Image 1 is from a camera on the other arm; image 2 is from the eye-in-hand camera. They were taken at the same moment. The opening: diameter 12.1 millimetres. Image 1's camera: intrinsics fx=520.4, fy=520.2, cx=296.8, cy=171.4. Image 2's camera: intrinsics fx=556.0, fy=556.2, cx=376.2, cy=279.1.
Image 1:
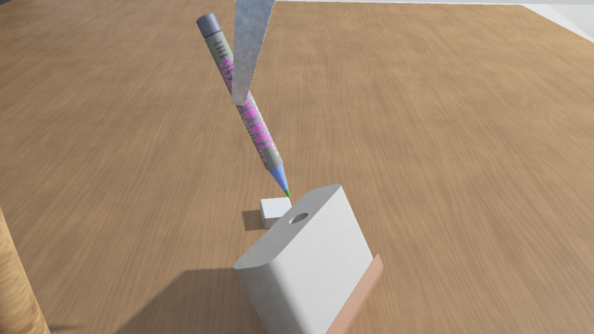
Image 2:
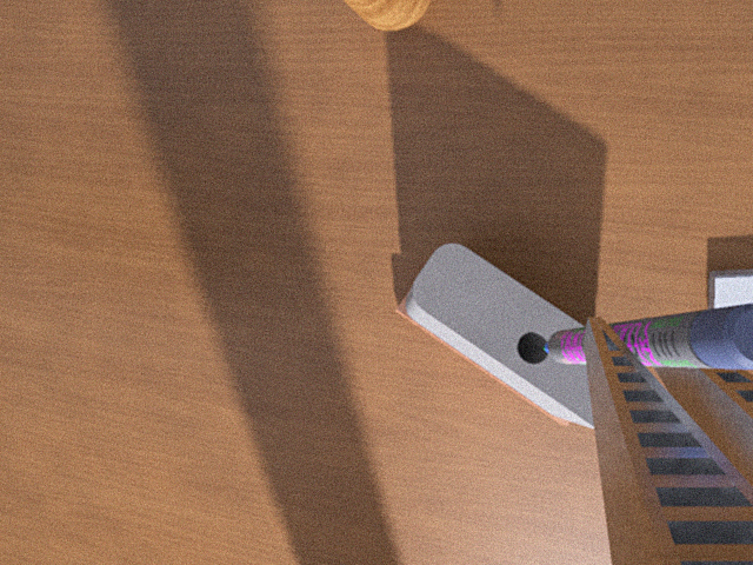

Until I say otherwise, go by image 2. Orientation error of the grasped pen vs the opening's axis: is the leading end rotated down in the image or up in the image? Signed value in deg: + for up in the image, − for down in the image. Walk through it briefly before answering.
Leading end at x=544, y=347
50 mm back along its center line: x=603, y=344
If it were straight, that would be at x=602, y=344
The difference has a component of 0.1 px down in the image
At about 3.91 px/mm, that's 0.1 / 3.91 = 0.0 mm
Its back end leans asin(0.0 / 50) = 0° that way
Answer: 0

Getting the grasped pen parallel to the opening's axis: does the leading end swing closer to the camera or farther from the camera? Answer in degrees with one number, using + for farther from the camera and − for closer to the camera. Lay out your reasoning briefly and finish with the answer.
Leading end at x=544, y=347
50 mm back along its center line: x=603, y=344
If it were straight, that would be at x=602, y=344
The difference has a component of 1.3 px farther from the camera
At about 3.85 px/mm, that's 1.3 / 3.85 = 0.3 mm
Its back end leans asin(0.3 / 50) = 0° that way
Answer: 0

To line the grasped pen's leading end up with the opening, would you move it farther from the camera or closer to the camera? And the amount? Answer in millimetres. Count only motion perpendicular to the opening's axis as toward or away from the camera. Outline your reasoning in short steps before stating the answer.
Image 2: leading end at x=544, y=347, opening at x=533, y=347
Image 1: leading end at x=289, y=196, opening at x=298, y=218
Let g be the gap along the axis, d the offset away from image 2's camera, and s the offset downward in image 2
s ≈ 0.2 mm
In image 2 it looks 3.8 mm out along the axis: 0.27 g + 0.96 d = 3.8
In image 1 it looks 13.3 mm out along the axis: 0.95 g + 0.31 d - 0.01 s = 13.3
Solving: g = 14.0 mm, d = 0.0 mm
Answer: 0.0 mm
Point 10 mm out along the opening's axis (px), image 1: x=291, y=203
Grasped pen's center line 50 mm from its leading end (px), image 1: x=251, y=117
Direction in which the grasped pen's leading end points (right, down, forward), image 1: [0.41, 0.89, 0.22]
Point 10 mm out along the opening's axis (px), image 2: x=541, y=347
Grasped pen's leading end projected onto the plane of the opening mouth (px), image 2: x=533, y=348
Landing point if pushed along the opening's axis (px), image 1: x=299, y=218

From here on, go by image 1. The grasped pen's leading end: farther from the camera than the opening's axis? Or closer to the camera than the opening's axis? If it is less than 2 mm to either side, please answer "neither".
neither
